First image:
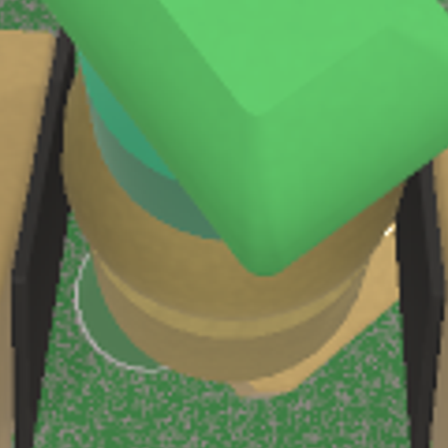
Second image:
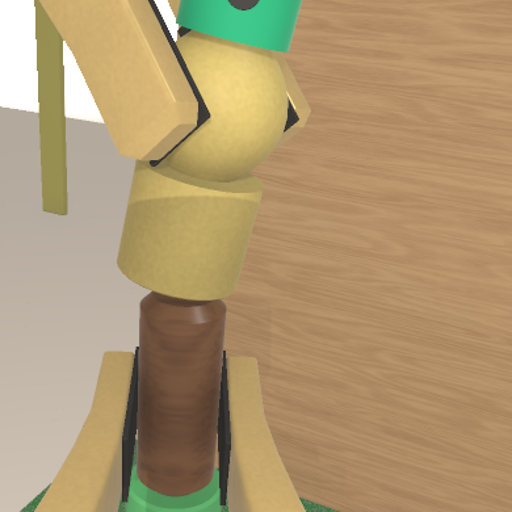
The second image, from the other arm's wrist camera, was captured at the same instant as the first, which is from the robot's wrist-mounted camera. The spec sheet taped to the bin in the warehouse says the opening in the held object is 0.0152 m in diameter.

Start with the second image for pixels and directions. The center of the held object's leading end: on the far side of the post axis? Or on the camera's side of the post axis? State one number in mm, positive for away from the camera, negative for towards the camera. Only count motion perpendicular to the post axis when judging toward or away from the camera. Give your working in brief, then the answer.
Leading end at (177, 273), post at (183, 294)
Gap along the axis ≈ 2.7 mm
Pushed straight on, it lands at (176, 289)
Its miss has a component of 4.7 px away from the camera
Scale that way ≈ 2.37 px/mm
Offset = 4.7 / 2.37 = 2.0 mm
Final answer: 2.0

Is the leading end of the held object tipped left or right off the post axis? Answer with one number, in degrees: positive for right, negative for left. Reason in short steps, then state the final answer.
Leading end at (177, 273)
30 mm back along its center line: (221, 85)
If it were straight, that would be at (185, 79)
The difference has a component of 35.8 px right
At about 6.94 px/mm, that's 35.8 / 6.94 = 5.2 mm
Its back end leans asin(5.2 / 30) = 10° that way, so its leading end points left
Final answer: -10
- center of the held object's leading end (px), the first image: (231, 246)
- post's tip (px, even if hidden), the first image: (237, 219)
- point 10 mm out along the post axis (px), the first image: (253, 205)
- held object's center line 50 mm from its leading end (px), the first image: (241, 18)
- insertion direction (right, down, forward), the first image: [-0.17, 0.22, 0.96]
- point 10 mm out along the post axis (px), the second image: (186, 234)
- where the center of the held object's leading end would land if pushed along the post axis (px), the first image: (227, 249)
